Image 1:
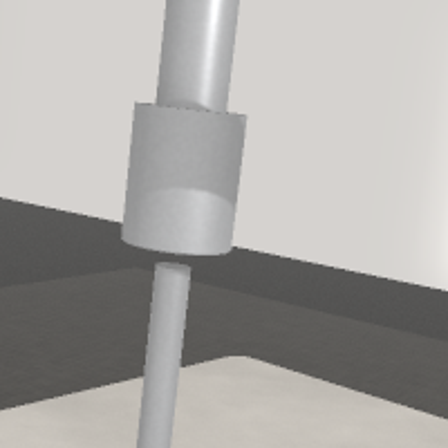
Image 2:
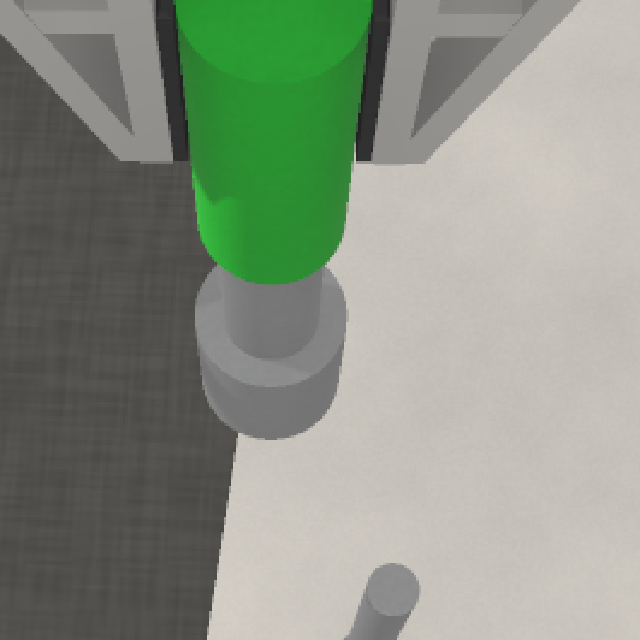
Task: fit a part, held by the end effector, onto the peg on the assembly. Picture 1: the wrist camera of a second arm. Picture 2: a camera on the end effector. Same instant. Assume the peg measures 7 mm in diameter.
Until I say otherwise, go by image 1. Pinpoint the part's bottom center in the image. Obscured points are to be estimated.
[176, 244]
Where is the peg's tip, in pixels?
[173, 266]
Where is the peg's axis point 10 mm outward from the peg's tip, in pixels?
[179, 215]
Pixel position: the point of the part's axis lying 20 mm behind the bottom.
[189, 120]
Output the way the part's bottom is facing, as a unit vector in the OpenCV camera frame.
[-0.11, 0.97, 0.20]
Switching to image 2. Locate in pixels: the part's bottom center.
[270, 375]
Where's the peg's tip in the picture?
[393, 589]
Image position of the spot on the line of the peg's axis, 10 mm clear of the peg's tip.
[399, 574]
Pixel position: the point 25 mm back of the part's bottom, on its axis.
[271, 304]
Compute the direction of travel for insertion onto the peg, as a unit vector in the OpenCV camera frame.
[-0.01, 0.32, 0.95]
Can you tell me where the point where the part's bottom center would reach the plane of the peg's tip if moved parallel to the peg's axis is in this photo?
[270, 396]
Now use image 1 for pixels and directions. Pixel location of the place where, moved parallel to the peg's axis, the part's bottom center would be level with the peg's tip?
[170, 299]
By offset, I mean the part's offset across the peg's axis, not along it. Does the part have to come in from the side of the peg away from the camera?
No
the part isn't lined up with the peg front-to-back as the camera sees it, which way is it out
forward, toward the camera
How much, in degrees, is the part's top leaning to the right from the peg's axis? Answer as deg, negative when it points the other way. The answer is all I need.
0
